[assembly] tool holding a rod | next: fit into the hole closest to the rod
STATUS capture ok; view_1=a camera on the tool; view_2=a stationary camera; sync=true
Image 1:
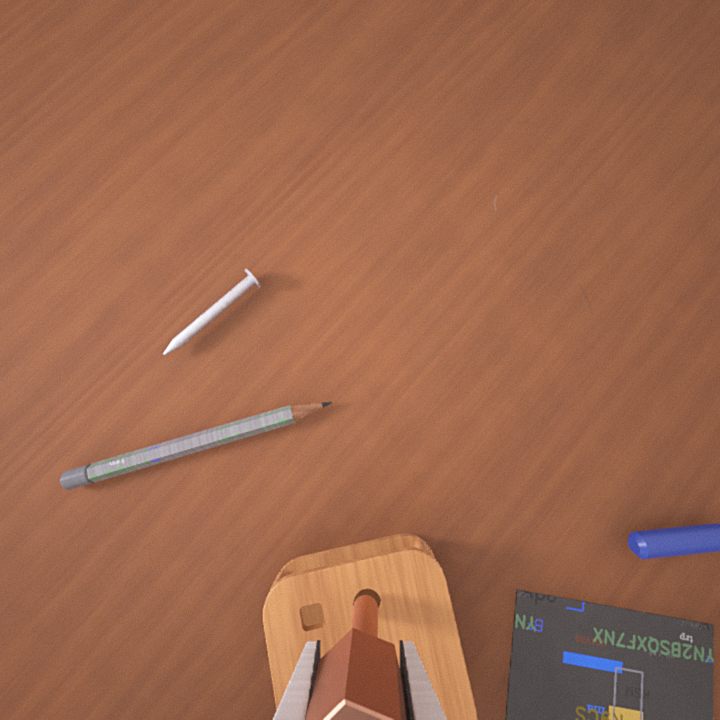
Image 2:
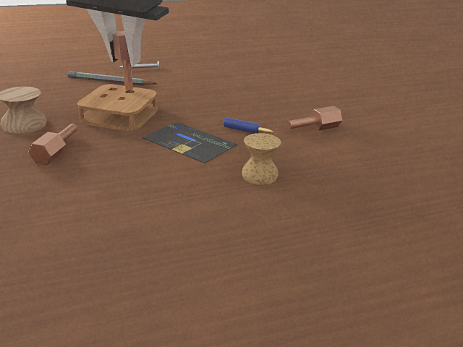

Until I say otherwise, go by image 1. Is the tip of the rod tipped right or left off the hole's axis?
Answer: right

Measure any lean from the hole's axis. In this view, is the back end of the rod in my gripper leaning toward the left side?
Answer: Yes

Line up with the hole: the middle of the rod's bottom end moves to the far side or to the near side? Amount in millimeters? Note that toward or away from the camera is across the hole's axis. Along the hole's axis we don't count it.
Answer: far side, 0.2 mm
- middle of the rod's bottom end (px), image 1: (365, 608)
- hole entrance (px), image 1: (367, 604)
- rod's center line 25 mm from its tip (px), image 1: (363, 649)
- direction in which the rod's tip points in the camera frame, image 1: [0.05, 0.17, 0.98]
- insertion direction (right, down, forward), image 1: [0.00, 0.17, 0.99]
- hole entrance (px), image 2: (129, 91)
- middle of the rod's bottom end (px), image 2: (129, 88)
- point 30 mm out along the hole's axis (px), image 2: (128, 66)
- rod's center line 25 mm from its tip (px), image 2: (127, 67)
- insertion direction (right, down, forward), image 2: [-0.04, 0.87, 0.49]
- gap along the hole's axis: 3.5 mm
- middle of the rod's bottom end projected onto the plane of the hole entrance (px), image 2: (129, 91)
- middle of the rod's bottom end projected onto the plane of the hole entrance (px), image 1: (365, 603)

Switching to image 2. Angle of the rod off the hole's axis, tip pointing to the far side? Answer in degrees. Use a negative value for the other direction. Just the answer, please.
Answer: -2

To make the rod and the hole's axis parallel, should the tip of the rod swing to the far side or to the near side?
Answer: far side
